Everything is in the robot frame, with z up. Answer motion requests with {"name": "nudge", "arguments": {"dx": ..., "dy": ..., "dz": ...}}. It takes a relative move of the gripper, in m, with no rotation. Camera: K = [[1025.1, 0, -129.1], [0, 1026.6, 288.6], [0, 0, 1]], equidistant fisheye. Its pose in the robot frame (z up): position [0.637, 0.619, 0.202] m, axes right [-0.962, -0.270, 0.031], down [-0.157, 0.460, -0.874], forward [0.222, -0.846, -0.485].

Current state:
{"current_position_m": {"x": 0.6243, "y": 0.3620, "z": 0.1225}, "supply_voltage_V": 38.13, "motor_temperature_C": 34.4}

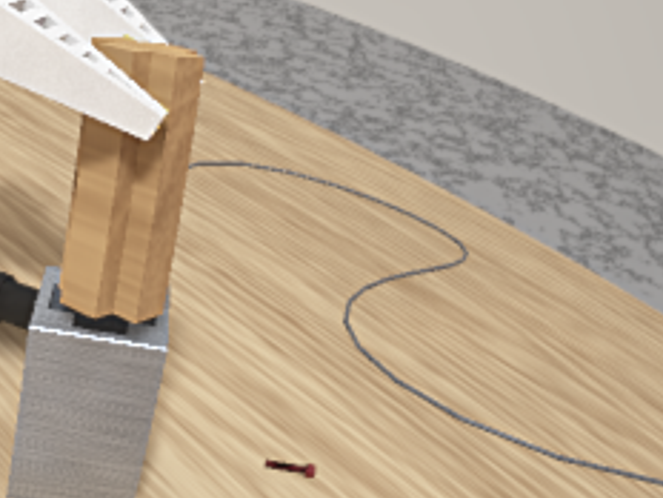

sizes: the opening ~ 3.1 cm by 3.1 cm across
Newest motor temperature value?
34.4 C
